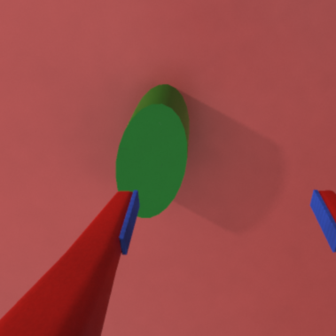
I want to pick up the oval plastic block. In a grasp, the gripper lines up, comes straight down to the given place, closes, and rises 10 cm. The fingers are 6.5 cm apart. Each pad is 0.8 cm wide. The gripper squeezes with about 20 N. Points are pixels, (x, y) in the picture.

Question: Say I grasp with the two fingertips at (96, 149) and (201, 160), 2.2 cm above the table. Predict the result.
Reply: It's held firmly, and lifts cleanly.
